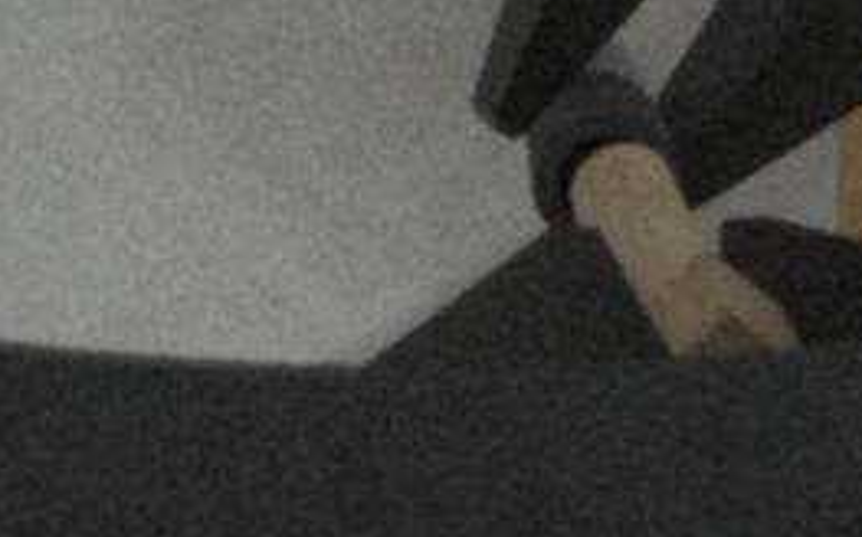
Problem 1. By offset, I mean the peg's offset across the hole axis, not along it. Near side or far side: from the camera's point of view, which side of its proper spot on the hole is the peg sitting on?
Far side
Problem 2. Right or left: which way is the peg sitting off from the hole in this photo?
right
